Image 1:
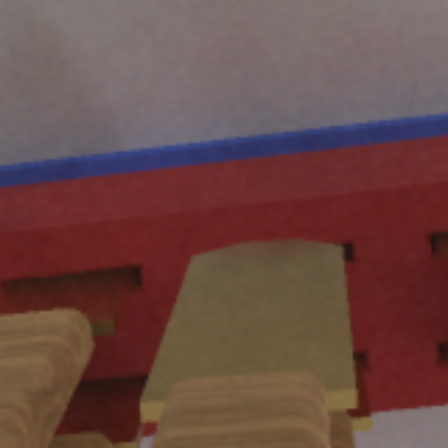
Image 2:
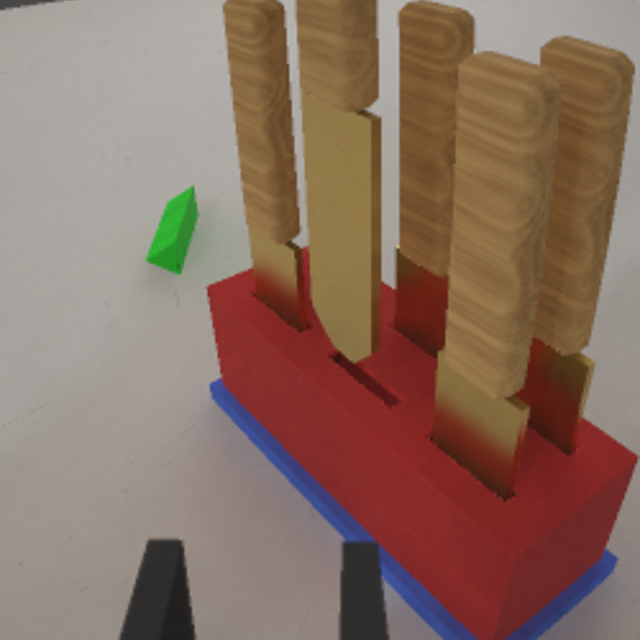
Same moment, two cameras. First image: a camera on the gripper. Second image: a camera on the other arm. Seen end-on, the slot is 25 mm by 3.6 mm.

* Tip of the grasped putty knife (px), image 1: [269, 243]
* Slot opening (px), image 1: [284, 260]
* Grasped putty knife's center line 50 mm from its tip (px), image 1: [253, 363]
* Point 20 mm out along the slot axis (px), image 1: [283, 298]
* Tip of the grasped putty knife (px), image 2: [344, 353]
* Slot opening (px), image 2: [364, 376]
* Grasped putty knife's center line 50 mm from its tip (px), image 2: [340, 157]
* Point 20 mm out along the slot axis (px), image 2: [363, 311]
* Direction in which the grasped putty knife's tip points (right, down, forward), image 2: [0.04, 0.78, 0.63]
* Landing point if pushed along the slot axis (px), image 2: [346, 390]
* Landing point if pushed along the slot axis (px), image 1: [270, 224]
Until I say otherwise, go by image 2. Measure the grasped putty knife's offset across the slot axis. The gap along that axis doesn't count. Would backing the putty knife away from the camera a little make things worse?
No
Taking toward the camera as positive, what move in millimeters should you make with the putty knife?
-5.4 mm
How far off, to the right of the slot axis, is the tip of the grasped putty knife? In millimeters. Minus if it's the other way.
-4.6
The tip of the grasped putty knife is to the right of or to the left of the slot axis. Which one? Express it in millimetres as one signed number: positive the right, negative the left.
-4.6
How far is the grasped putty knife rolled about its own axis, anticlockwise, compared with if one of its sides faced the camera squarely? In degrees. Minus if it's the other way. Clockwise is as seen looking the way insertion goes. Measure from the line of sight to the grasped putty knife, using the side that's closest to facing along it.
34.3
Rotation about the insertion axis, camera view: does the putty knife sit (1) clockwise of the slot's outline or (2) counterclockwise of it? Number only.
1
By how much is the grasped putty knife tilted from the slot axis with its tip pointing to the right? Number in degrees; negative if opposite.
-0.6
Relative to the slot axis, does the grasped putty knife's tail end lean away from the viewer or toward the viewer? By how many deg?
Toward, 0.8°
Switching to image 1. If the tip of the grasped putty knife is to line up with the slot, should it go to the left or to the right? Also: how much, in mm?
Right, 2.7 mm
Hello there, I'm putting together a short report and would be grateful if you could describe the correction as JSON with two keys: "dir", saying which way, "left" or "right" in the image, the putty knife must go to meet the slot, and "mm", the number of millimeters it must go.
{"dir": "right", "mm": 2.7}
